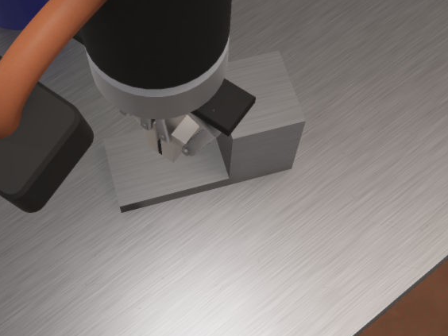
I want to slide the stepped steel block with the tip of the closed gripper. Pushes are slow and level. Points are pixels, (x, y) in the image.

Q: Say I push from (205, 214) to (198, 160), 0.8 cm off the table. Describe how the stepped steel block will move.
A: It slides, and turns clockwise by about 30° (seen from above).
